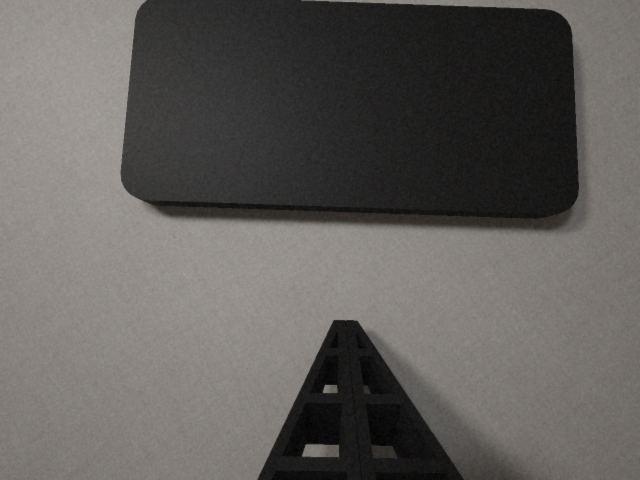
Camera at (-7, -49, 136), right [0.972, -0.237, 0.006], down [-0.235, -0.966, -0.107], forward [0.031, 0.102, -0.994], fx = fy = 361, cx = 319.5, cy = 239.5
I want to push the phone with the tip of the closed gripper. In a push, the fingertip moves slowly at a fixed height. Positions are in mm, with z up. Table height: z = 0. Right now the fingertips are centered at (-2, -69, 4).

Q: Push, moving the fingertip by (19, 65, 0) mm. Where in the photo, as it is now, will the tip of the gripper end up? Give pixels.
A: (350, 147)

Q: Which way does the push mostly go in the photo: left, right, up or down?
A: up

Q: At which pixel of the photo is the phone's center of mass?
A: (350, 107)

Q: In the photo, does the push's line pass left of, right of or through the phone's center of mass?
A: Through it

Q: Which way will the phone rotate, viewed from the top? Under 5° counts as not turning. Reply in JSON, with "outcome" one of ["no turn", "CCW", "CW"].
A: {"outcome": "no turn"}

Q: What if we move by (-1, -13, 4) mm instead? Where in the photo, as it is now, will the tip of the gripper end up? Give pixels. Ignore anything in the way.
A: (352, 369)
